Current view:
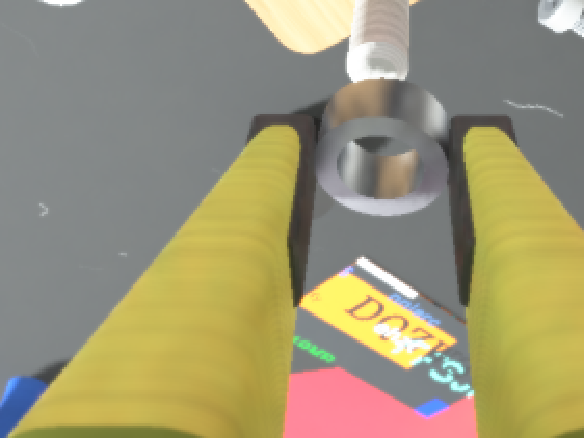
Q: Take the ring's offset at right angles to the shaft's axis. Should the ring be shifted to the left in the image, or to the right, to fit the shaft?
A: It should be shifted to the left.
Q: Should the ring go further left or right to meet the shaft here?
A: left
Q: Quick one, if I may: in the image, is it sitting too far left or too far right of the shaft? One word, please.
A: right
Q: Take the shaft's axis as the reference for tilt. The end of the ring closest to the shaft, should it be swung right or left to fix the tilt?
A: It should be swung left.
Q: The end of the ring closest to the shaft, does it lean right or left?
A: It leans right.
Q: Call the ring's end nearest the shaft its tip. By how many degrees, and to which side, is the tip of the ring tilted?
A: 3° to the right
